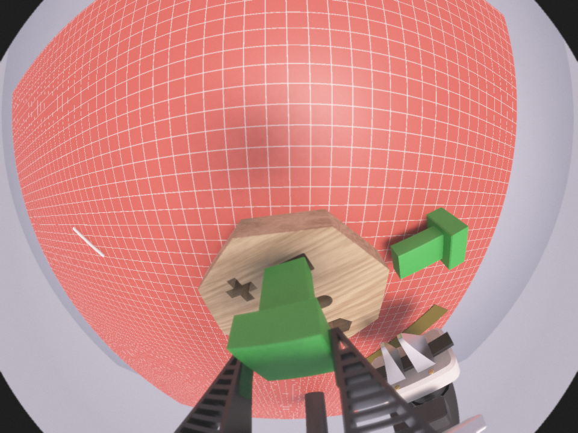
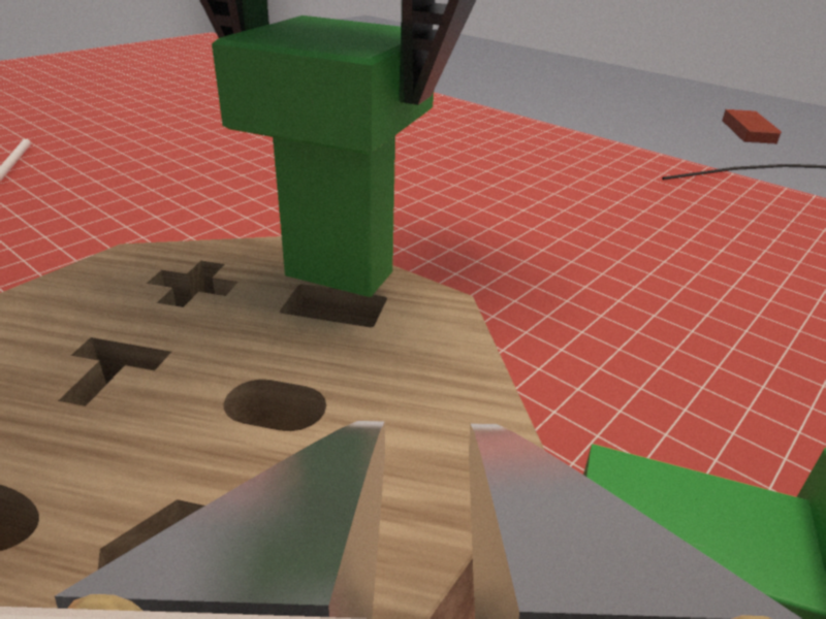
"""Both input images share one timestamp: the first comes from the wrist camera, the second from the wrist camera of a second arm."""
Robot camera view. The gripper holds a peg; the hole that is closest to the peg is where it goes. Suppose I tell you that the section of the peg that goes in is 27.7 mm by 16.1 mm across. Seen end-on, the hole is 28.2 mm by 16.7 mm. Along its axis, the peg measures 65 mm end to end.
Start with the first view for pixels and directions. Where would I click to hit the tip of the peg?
[288, 271]
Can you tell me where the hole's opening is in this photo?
[291, 269]
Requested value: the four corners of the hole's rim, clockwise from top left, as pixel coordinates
[268, 268], [304, 252], [315, 268], [280, 283]
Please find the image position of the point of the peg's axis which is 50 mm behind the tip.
[288, 337]
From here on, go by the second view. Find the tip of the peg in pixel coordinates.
[339, 273]
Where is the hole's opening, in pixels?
[334, 304]
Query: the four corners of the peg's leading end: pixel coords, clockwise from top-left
[283, 275], [311, 251], [393, 270], [370, 297]
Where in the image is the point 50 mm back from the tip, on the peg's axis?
[333, 99]
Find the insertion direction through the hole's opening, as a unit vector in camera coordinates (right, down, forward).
[-0.04, 0.83, 0.56]
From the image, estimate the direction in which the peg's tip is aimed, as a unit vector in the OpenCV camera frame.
[-0.04, 0.83, 0.56]
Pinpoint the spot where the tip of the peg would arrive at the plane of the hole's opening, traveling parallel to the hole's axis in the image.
[340, 296]
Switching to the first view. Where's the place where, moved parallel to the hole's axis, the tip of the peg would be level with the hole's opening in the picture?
[288, 264]
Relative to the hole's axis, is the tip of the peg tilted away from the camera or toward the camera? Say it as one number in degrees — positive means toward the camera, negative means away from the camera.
0.0
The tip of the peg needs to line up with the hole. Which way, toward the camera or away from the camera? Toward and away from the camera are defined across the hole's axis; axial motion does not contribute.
away
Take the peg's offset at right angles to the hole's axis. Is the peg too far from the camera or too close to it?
Too close to the camera, by 4.3 mm.
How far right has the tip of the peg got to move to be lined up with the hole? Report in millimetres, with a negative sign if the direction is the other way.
2.3
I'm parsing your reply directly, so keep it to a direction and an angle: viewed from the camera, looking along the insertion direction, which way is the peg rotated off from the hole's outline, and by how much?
clockwise 9.3°
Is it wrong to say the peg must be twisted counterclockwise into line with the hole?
No
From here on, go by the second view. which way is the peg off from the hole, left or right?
right
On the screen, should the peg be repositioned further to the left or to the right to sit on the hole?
It should be repositioned further to the left.
